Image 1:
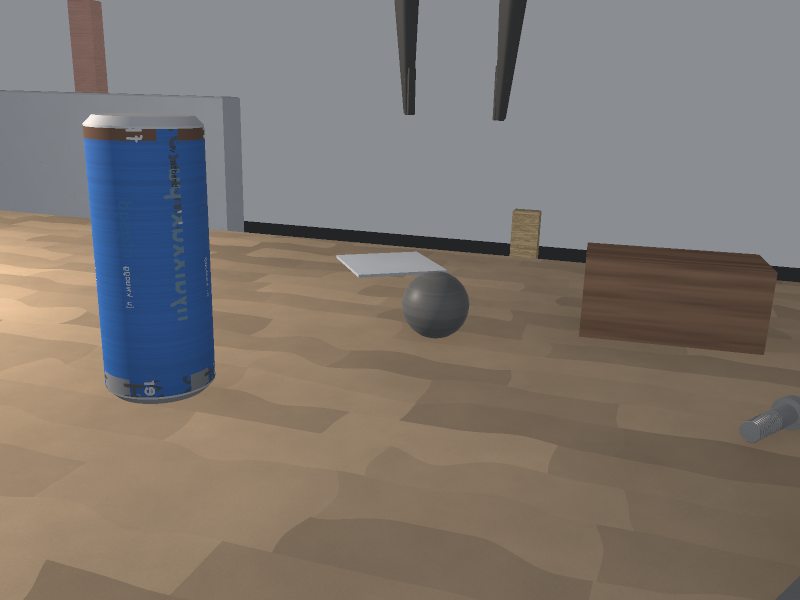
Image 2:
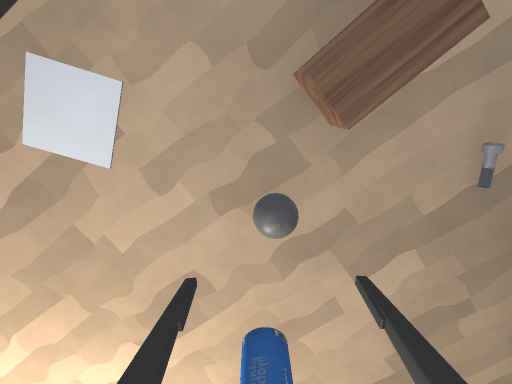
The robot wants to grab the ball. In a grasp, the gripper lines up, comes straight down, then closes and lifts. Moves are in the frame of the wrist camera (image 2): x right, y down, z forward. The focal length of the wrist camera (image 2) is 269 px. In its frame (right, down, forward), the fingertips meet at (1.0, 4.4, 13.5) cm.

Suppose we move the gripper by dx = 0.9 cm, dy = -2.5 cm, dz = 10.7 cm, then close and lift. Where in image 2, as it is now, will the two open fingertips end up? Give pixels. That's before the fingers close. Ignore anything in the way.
(233, 214) and (321, 213)

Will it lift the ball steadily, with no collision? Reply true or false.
true
